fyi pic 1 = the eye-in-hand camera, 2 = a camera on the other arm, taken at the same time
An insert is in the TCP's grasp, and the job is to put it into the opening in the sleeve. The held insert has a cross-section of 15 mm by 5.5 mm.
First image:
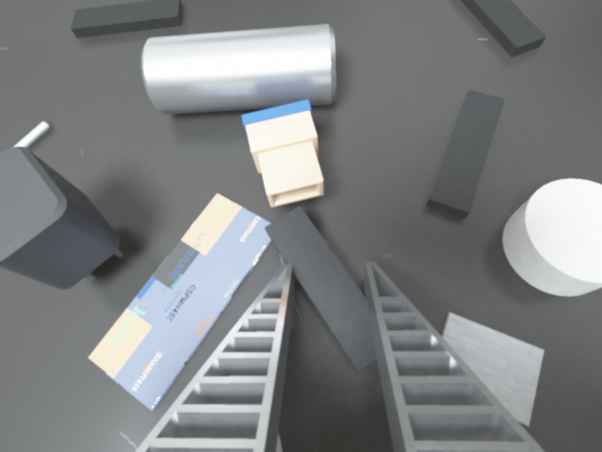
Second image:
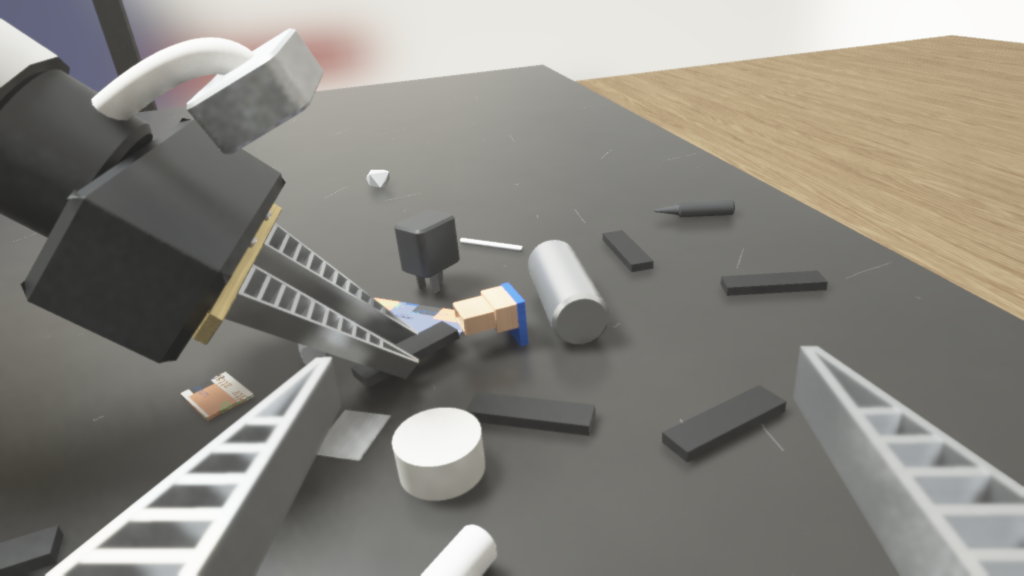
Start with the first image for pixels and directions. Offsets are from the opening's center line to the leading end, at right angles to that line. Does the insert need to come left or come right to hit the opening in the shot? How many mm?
Right, 6.7 mm
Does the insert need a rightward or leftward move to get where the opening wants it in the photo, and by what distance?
Rightward, 6.7 mm
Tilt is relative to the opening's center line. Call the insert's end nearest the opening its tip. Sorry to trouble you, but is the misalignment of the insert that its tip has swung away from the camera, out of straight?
No
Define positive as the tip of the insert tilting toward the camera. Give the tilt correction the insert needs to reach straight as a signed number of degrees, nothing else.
-3
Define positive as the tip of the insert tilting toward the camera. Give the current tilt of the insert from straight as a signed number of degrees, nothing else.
3
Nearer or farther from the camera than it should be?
farther
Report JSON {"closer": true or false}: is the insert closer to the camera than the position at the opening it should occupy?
{"closer": false}
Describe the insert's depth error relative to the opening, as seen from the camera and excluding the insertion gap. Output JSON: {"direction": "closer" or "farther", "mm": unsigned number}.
{"direction": "farther", "mm": 8.7}
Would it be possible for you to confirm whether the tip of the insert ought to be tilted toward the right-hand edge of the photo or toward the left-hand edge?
It ought to be tilted toward the right-hand edge.
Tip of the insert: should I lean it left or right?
Right.
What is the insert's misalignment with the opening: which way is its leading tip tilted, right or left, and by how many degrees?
Left, 20 degrees
